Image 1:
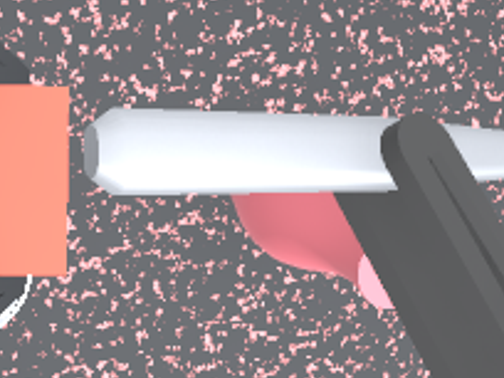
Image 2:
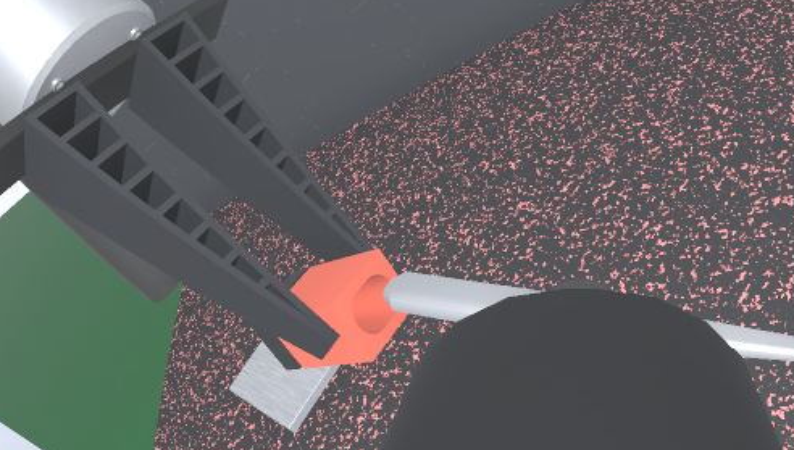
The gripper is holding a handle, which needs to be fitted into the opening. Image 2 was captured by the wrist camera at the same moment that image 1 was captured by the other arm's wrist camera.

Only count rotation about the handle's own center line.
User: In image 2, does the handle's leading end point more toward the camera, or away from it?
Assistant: away

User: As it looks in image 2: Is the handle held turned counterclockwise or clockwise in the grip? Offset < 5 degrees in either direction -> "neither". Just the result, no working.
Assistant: counterclockwise

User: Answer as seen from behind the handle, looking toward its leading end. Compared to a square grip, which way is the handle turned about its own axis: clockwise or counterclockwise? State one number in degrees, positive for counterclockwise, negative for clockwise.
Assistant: 20

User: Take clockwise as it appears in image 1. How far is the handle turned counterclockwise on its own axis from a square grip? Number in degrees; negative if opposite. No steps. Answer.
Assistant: -20

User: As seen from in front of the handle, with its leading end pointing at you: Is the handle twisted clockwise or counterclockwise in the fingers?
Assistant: clockwise
